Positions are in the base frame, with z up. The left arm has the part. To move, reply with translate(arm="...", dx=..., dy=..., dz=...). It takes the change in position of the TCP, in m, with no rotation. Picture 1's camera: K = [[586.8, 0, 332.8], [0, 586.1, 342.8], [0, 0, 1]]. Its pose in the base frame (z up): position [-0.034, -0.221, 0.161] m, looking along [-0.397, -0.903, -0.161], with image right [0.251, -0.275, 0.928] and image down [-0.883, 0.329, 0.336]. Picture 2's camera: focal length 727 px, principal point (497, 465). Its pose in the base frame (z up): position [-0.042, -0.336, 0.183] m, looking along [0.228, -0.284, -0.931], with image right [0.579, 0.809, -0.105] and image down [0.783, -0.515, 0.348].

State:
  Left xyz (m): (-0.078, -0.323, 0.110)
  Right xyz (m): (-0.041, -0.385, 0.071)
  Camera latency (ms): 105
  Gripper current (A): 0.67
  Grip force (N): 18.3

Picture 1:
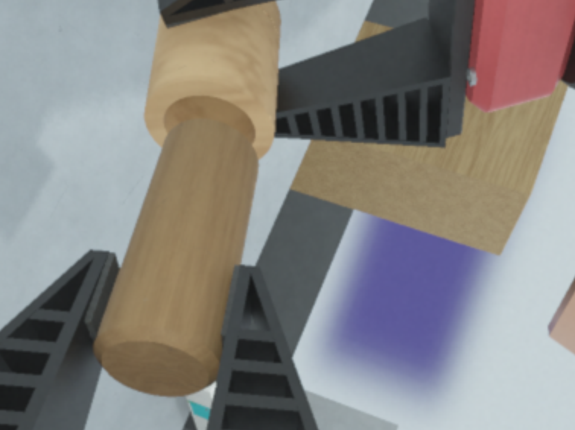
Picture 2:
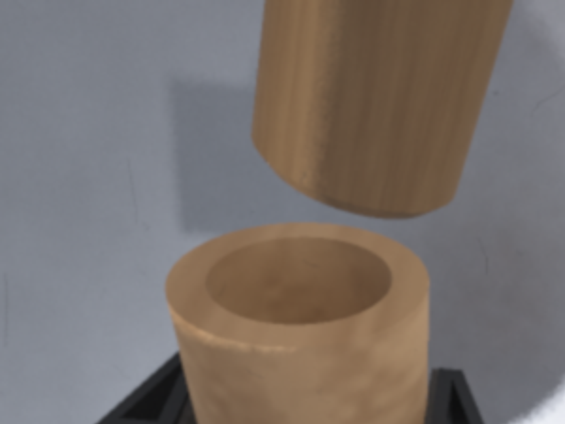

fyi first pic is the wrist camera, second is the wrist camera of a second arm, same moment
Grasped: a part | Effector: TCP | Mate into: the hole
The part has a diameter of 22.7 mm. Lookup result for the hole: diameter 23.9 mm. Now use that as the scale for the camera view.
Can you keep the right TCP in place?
translate(arm="right", dx=0.000, dy=0.000, dz=0.000)
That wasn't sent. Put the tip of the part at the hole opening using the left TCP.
translate(arm="left", dx=0.004, dy=-0.016, dz=-0.010)
